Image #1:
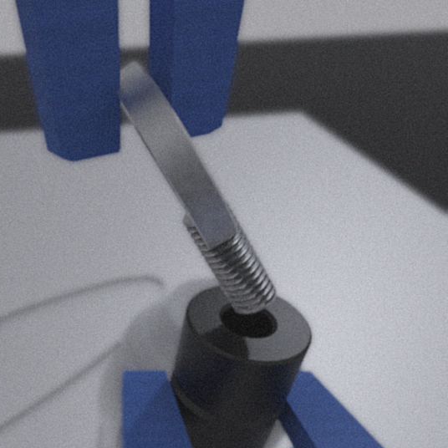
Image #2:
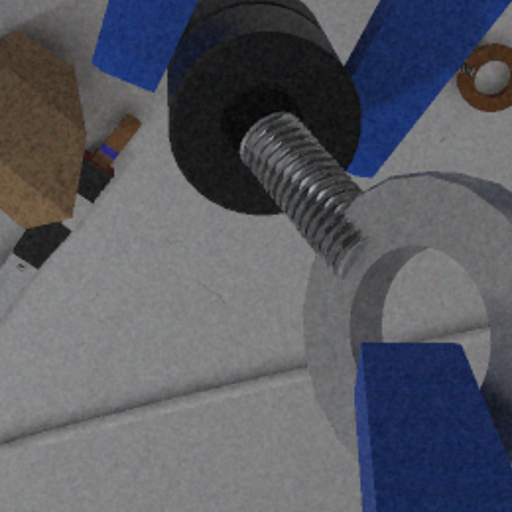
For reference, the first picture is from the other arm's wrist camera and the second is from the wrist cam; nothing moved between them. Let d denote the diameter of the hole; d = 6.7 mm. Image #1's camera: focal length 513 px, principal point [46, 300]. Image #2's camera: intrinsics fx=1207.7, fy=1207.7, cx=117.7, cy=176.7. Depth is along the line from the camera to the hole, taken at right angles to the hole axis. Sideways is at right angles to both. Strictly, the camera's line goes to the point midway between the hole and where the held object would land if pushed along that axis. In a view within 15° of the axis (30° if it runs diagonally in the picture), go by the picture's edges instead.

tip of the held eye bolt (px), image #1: [255, 300]
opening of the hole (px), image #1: [248, 319]
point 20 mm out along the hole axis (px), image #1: [292, 185]
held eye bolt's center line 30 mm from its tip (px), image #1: [140, 102]
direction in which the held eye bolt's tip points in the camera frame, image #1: [0.58, 0.73, 0.37]
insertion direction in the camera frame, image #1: [0.00, 0.78, 0.63]
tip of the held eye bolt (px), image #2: [268, 137]
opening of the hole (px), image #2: [265, 127]
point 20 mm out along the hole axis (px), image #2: [288, 212]
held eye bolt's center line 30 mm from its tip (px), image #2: [498, 411]
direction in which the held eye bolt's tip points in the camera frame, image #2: [-0.44, -0.64, 0.63]
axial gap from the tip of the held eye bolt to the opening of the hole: 3.5 mm
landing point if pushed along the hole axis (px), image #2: [265, 125]
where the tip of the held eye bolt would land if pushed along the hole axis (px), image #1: [248, 320]
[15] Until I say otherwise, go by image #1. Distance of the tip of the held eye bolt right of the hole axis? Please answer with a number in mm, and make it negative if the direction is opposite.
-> 0.1
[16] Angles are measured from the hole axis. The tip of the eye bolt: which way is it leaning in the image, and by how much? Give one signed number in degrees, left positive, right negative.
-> -36°
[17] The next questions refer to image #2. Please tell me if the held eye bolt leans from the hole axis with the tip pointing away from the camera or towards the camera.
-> towards
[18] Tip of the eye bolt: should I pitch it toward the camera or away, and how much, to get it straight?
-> Away, 32°
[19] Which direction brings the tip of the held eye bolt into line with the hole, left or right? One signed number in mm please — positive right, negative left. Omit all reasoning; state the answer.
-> -0.1
